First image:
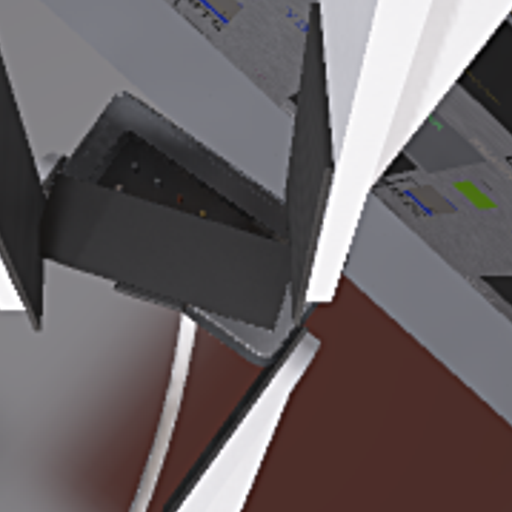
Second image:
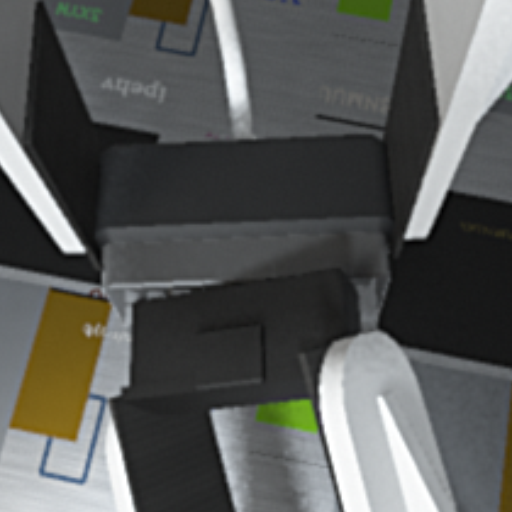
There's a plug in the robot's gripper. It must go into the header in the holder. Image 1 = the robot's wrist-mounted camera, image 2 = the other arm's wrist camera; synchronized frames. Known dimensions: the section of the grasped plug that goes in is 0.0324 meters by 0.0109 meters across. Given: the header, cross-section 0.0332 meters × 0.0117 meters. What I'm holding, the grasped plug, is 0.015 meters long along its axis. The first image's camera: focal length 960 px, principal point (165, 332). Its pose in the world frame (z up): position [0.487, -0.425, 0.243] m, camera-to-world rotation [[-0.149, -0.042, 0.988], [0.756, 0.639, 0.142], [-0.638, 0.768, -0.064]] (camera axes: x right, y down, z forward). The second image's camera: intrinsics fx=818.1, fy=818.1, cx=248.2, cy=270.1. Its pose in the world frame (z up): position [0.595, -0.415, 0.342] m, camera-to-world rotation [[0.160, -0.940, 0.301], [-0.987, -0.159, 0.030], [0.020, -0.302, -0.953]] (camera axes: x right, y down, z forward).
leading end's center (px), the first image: (169, 260)
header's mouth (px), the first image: (194, 223)
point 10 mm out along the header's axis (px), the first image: (193, 214)
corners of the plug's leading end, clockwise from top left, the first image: (76, 192), (285, 258), (262, 329), (53, 262)
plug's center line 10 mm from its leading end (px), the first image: (165, 254)
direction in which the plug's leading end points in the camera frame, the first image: [0.05, 0.01, 1.00]
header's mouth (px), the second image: (248, 306)
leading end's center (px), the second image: (244, 296)
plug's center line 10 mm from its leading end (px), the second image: (245, 362)
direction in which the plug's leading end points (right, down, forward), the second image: [-0.02, -0.92, 0.38]
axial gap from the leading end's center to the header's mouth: 0.9 mm
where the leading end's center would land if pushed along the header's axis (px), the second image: (244, 290)
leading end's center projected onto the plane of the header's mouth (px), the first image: (169, 261)
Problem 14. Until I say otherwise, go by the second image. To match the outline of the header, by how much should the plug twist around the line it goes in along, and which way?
Clockwise, 18°.
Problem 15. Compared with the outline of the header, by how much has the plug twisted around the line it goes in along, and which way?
Anticlockwise, 18°.
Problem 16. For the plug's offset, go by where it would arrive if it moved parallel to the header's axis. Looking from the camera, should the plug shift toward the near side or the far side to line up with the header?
Far side
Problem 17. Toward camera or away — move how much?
6.7 mm away from the camera.
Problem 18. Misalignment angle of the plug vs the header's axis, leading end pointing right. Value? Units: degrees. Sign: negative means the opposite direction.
0
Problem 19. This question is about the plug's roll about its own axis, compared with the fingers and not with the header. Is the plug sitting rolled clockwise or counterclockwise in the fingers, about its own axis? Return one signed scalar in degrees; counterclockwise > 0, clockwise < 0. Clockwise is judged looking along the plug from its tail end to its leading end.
-19
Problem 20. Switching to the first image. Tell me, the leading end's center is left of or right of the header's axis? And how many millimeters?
3.7 mm left
